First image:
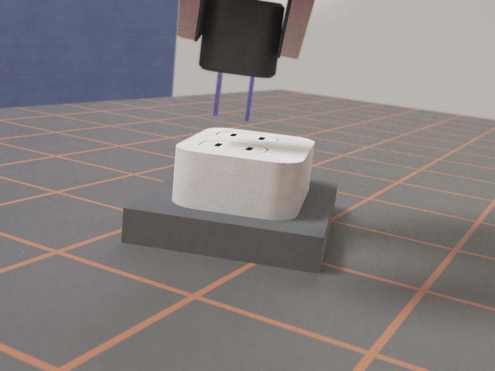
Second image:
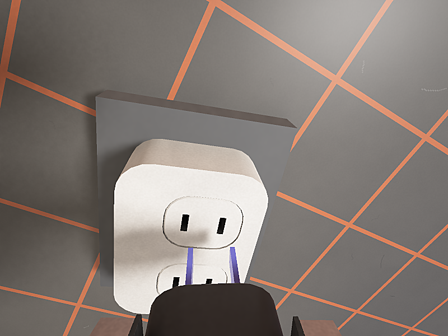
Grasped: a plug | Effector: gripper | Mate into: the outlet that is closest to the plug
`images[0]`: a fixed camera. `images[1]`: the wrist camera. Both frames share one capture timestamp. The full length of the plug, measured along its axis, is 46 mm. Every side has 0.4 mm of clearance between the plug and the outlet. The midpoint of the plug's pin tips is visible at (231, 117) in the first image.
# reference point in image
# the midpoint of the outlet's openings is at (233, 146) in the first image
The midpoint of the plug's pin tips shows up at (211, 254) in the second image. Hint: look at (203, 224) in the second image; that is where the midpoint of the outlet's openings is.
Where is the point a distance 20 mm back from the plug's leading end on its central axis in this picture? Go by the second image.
(213, 314)
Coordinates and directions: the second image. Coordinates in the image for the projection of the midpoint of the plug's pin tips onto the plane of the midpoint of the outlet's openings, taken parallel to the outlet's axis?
(209, 231)
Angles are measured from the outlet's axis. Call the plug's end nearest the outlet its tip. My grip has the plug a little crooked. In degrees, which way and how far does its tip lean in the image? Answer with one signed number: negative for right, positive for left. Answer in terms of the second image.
-2°
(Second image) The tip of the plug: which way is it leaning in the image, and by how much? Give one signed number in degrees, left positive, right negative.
-2°
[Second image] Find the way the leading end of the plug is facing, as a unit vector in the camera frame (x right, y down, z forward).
[-0.07, -0.42, 0.90]
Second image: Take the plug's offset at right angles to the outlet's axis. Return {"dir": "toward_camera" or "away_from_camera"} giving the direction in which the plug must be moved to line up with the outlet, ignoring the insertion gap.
{"dir": "toward_camera"}
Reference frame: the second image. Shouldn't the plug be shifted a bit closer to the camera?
Yes
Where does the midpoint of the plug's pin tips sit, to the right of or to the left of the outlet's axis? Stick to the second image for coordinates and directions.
Right
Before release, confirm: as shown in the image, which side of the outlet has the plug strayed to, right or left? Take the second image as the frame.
Right
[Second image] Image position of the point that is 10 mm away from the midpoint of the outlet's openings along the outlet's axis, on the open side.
(204, 245)
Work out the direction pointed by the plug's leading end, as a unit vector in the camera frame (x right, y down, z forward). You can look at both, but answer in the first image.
[-0.13, 0.96, 0.26]
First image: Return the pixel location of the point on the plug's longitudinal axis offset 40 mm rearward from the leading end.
(243, 14)
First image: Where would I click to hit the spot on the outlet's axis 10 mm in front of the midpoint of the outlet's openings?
(236, 121)
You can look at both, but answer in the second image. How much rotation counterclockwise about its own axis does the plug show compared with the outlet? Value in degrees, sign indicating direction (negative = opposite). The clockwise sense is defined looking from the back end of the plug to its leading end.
+9
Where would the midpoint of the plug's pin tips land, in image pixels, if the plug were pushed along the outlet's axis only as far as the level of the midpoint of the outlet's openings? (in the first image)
(228, 145)
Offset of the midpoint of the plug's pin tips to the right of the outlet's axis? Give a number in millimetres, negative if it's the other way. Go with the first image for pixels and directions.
-2.1
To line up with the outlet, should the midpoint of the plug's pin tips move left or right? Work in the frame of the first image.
Right
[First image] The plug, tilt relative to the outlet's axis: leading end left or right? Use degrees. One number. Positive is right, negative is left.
-2
